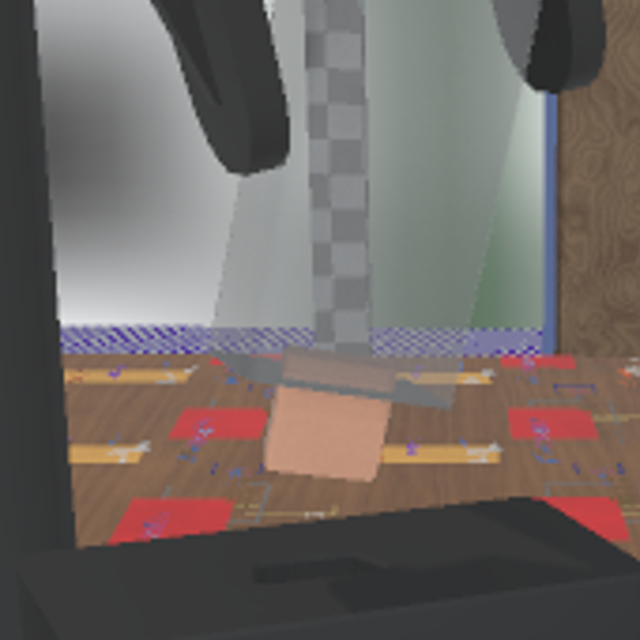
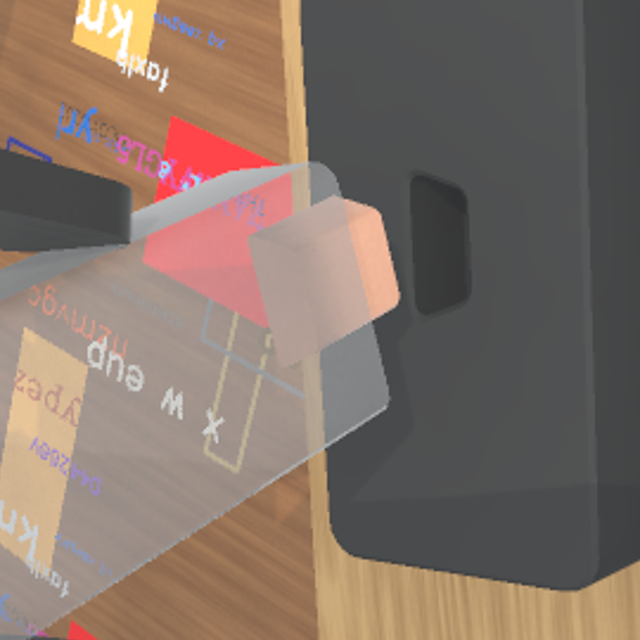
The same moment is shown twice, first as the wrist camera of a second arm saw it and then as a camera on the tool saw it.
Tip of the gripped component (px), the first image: [312, 469]
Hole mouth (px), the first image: [315, 566]
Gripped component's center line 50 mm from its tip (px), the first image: [394, 67]
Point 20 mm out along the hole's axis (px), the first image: [310, 413]
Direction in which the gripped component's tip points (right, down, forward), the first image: [-0.24, 0.94, 0.22]
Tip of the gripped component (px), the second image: [369, 256]
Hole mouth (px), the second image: [436, 245]
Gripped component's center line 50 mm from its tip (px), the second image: [31, 435]
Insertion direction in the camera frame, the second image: [0.66, -0.17, 0.73]
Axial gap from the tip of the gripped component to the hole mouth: 13 mm
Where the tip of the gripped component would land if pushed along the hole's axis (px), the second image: [436, 246]
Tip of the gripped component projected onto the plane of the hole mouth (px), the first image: [315, 566]
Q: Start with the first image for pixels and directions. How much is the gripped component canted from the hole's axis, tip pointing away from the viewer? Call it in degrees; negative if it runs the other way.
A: -2
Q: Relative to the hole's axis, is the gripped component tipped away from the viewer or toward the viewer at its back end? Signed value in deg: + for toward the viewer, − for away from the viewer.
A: -2
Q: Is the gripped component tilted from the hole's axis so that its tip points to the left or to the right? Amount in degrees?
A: Left, 13°
